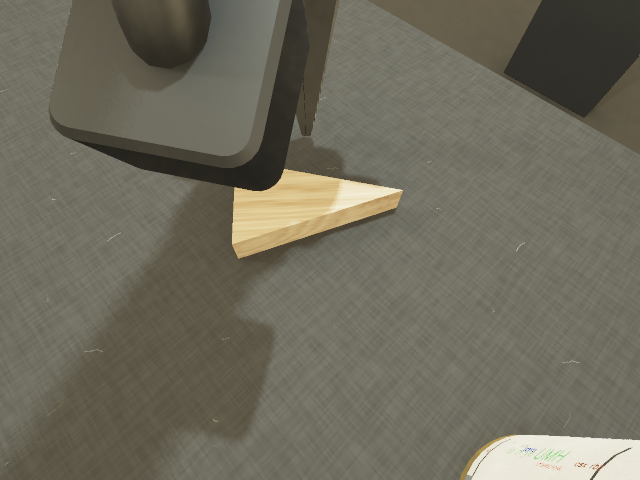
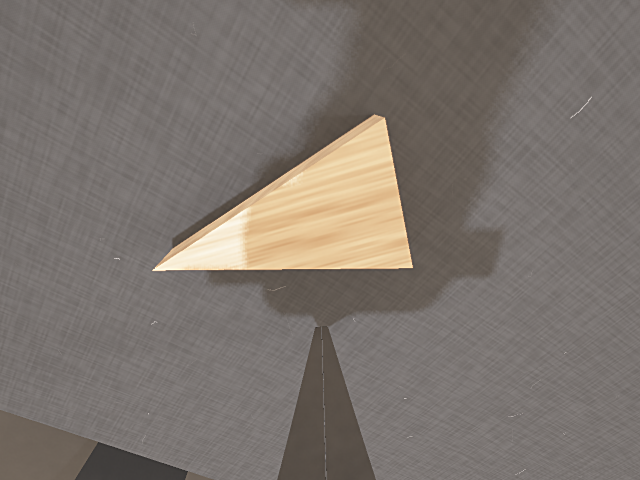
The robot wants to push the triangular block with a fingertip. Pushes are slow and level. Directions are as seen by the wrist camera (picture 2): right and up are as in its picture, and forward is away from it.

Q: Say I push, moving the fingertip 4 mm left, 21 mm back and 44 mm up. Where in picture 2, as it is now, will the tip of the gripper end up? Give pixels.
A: (312, 229)

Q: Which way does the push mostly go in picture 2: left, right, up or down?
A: up

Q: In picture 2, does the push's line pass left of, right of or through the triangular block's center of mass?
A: Through it

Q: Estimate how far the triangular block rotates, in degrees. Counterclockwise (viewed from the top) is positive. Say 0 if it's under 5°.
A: 0

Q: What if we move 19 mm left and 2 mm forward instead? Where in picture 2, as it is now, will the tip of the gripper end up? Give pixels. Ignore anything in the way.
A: (276, 334)

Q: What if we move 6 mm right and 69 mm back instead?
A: (353, 448)
